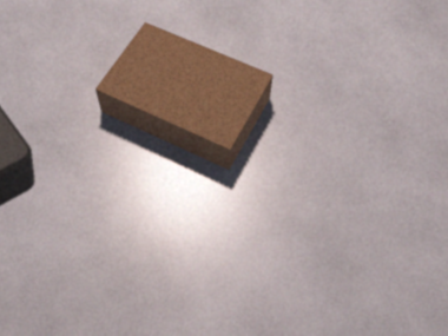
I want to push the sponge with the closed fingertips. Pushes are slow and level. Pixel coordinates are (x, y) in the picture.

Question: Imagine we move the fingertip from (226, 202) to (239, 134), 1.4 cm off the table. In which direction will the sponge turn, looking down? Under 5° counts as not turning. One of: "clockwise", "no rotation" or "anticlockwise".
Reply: anticlockwise
